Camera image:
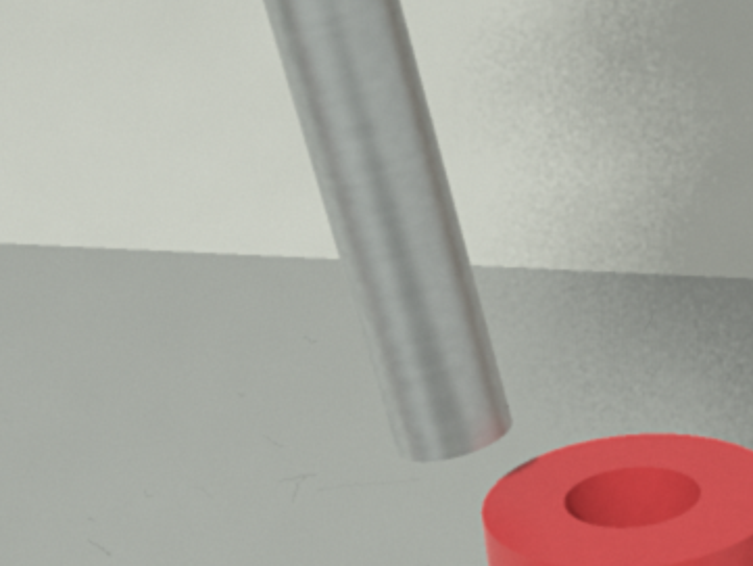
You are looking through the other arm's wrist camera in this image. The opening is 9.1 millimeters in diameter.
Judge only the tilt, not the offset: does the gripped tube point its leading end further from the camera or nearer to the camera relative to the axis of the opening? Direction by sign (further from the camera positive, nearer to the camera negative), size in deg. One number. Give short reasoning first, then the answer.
If it were straight, the gripped tube would be seen about 67° from end-on
It's seen about 69° from end-on
Its tail end leans 69 - 67 = 2° further from the camera, so its leading end points nearer to the camera
Answer: -2
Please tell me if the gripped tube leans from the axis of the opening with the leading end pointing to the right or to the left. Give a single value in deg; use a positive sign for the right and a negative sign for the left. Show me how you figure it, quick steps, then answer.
Leading end at (454, 435)
20 mm back along its center line: (374, 151)
If it were straight, that would be at (415, 146)
The difference has a component of 42.1 px to the left
At about 15.77 px/mm, that's 42.1 / 15.77 = 2.7 mm
Its tail end leans asin(2.7 / 20) = 8° that way, so its leading end points to the right
Answer: 8
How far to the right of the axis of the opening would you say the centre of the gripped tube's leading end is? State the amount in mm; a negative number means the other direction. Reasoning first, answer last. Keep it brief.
Leading end at (454, 435), opening at (631, 496)
Gap along the axis ≈ 3.9 mm
Pushed straight in, it lands at (461, 487)
Its miss has a component of 168.3 px to the left
Scale that way ≈ 14.82 px/mm
Offset = 168.3 / 14.82 = 11.4 mm
Answer: -11.4
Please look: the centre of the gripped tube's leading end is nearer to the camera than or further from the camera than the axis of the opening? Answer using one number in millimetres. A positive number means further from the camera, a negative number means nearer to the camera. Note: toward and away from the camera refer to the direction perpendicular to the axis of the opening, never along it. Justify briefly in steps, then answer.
Leading end at (454, 435), opening at (631, 496)
Gap along the axis ≈ 3.9 mm
Pushed straight in, it lands at (461, 487)
Its miss has a component of 28.2 px further from the camera
Scale that way ≈ 6.39 px/mm
Offset = 28.2 / 6.39 = 4.4 mm
Answer: 4.4
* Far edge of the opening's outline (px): (625, 467)
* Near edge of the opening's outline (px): (638, 527)
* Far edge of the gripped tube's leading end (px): (454, 414)
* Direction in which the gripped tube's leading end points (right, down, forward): [0.25, 0.88, 0.39]
